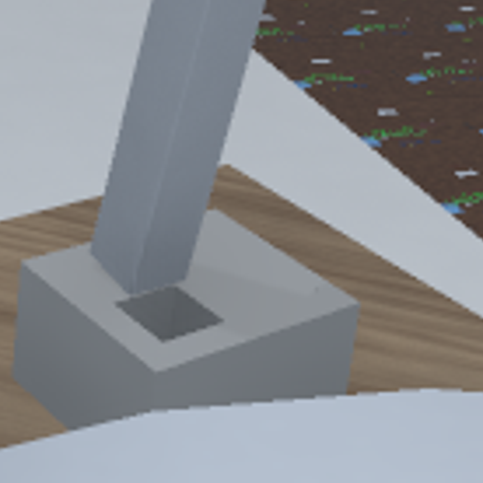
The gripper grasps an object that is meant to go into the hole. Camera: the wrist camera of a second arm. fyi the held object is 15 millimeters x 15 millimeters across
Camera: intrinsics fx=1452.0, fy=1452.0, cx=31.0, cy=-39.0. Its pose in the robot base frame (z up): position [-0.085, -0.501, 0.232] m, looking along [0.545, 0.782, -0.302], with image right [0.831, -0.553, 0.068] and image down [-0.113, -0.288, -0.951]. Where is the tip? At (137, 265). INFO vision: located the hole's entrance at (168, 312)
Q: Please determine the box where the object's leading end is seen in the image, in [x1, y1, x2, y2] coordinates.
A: [87, 235, 188, 296]

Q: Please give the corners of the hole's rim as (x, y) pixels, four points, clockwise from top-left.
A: (112, 303), (174, 284), (225, 321), (162, 342)

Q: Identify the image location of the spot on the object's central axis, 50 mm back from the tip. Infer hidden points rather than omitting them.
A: (193, 55)

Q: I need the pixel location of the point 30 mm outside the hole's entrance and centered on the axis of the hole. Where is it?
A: (184, 172)

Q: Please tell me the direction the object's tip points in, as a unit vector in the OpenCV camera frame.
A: [-0.18, 0.88, 0.44]

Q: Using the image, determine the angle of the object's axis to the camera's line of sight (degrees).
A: 54°

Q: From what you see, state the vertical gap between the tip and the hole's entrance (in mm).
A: 1.6 mm

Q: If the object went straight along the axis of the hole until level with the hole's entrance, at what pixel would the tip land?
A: (136, 272)

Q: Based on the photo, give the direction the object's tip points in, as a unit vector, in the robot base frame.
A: [-0.01, 0.19, -0.98]

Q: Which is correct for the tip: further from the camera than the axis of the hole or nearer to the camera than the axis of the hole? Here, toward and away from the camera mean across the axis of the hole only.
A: further

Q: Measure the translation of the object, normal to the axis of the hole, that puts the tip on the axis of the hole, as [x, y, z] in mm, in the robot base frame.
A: [-3.9, -15.3, 0.0]

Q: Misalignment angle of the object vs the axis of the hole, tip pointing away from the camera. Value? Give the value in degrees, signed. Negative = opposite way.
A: 8

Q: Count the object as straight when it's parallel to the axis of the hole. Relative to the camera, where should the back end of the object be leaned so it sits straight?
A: Away from the camera
